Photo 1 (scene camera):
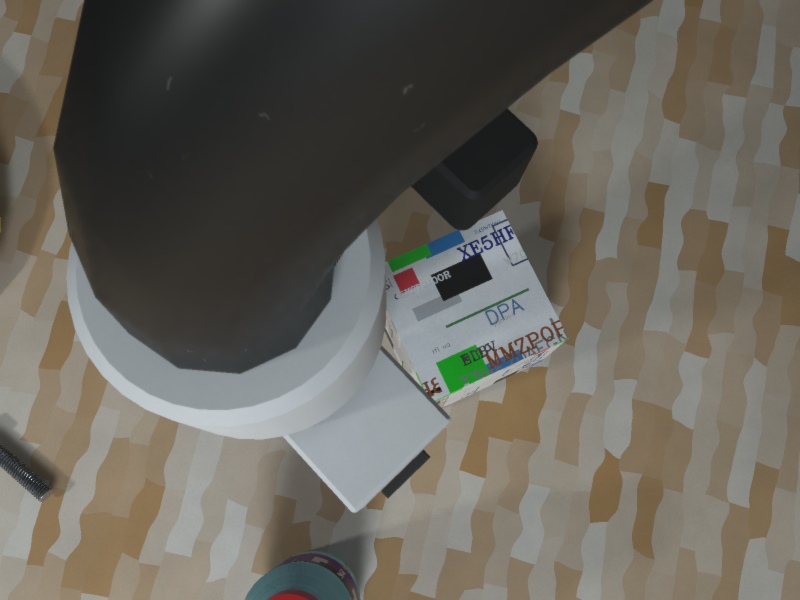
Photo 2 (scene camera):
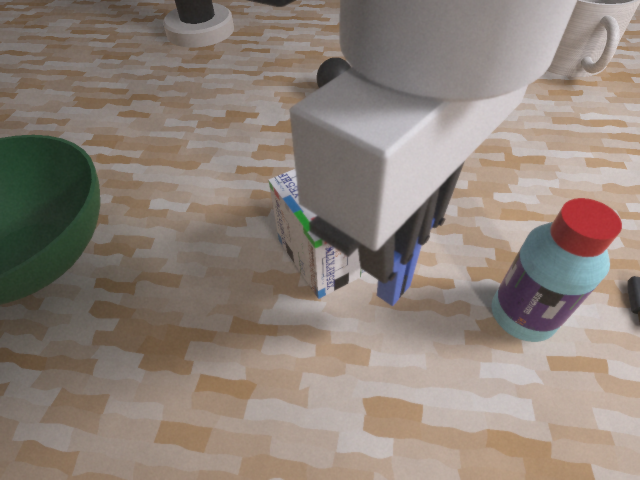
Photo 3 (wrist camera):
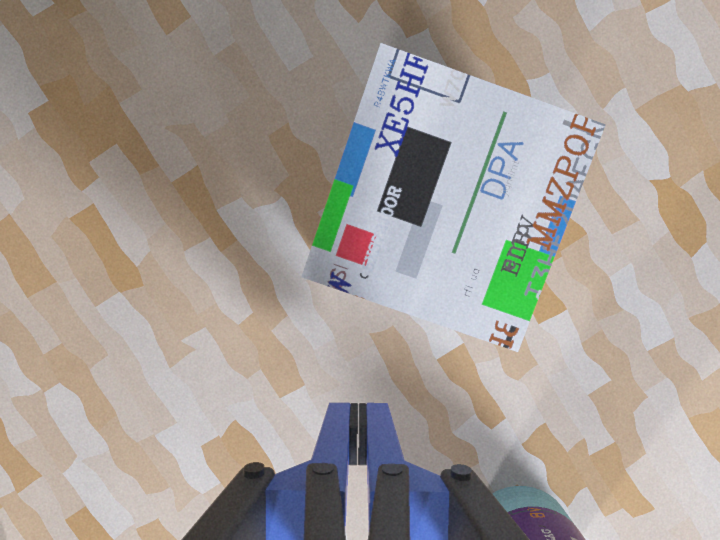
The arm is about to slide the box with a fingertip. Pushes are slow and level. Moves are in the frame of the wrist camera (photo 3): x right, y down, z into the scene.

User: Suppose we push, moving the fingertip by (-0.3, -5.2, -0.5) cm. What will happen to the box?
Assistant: It slides, and turns clockwise by about 15° (seen from above).
